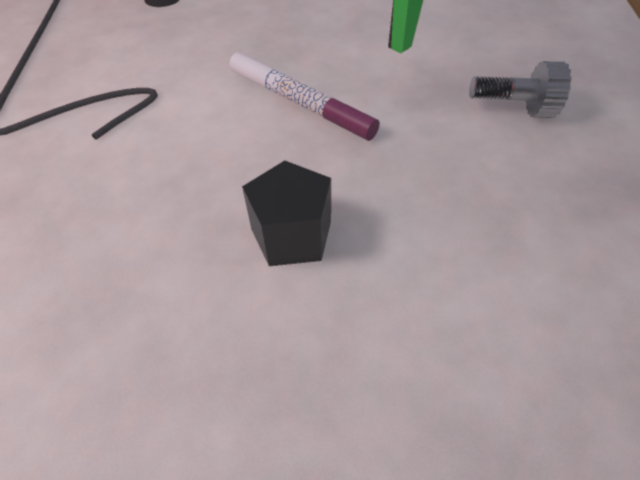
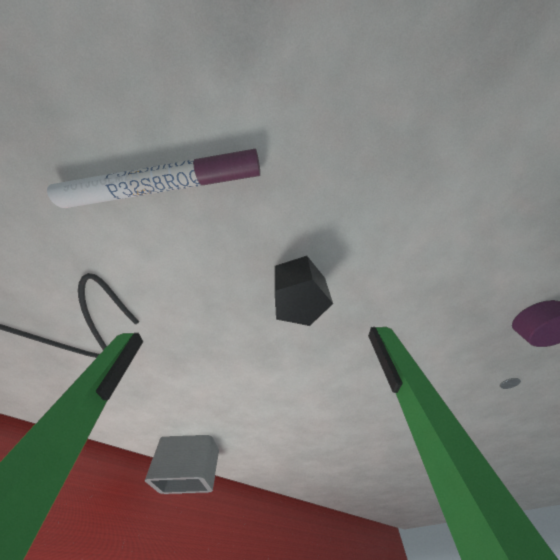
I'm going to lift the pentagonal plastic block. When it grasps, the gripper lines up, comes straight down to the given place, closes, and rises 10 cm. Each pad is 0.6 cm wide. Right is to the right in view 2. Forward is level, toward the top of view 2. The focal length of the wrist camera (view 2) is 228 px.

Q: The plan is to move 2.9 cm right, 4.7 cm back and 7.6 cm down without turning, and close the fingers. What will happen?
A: It's held firmly, and lifts cleanly.

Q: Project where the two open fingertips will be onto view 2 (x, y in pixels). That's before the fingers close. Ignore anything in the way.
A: [243, 302] and [359, 299]

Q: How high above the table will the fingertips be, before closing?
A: 3.2 cm

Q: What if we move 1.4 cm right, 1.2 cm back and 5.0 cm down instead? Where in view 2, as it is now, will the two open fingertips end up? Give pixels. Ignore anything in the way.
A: [208, 287] and [359, 283]

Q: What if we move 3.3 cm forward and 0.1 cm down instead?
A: [109, 268] and [389, 262]
